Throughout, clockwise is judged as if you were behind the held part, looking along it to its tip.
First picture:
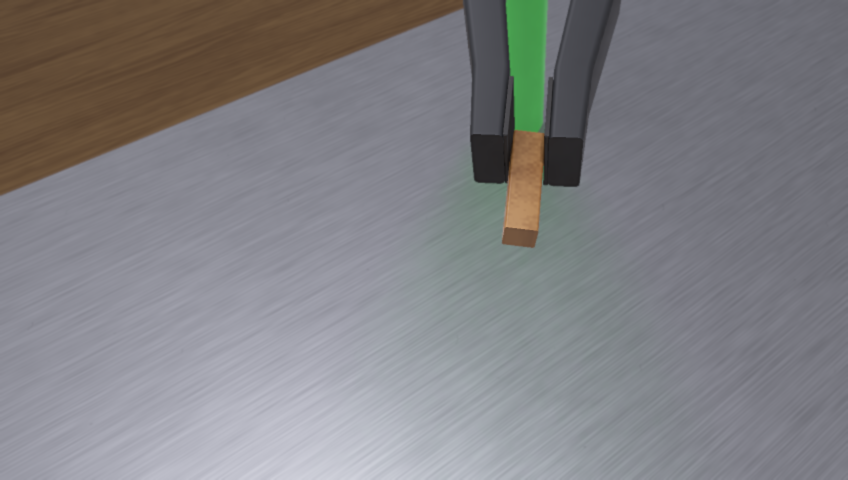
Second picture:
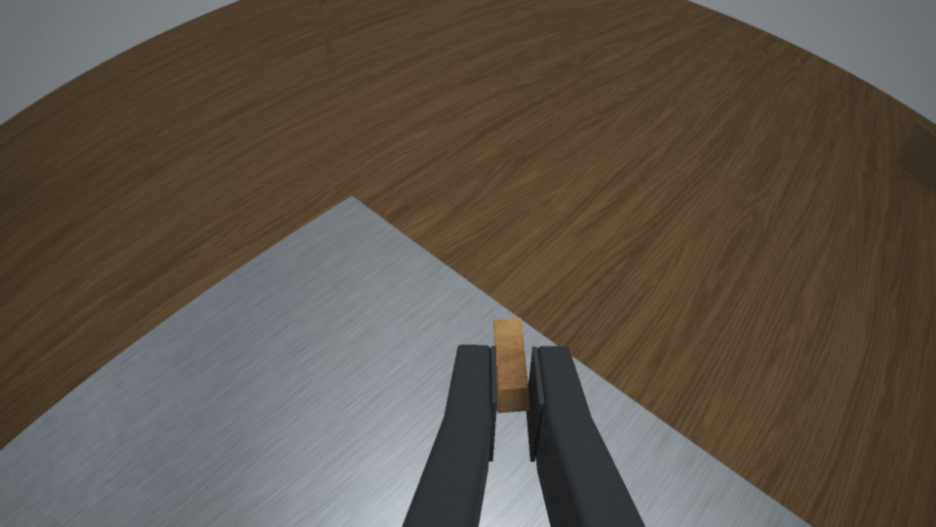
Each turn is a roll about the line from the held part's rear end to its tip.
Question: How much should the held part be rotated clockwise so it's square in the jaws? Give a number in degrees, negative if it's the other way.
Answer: 7
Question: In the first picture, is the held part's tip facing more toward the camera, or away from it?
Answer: toward
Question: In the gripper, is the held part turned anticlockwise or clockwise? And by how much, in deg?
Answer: 7 degrees anticlockwise
